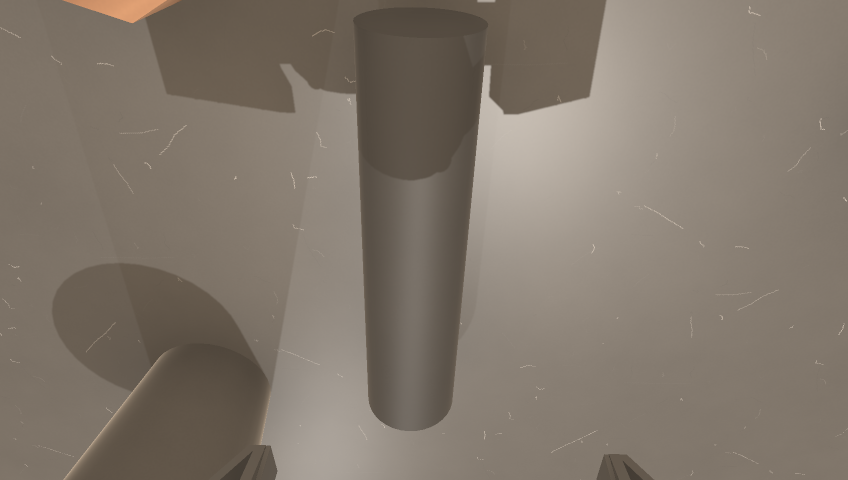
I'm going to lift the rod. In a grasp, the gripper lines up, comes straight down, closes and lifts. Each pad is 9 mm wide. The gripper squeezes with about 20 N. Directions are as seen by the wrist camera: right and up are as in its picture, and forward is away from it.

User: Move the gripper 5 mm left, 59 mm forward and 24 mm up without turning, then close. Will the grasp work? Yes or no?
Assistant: No

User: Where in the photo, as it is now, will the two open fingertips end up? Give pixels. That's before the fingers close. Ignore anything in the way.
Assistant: (310, 305) and (520, 309)

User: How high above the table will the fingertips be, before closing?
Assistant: 46 mm

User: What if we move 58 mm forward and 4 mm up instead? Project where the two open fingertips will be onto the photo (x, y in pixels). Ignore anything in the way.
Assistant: (326, 371) and (537, 375)

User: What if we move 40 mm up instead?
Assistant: (274, 263) and (599, 268)

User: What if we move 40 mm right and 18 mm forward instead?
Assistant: (462, 427) and (744, 434)

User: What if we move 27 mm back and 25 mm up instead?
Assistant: (226, 367) and (658, 377)
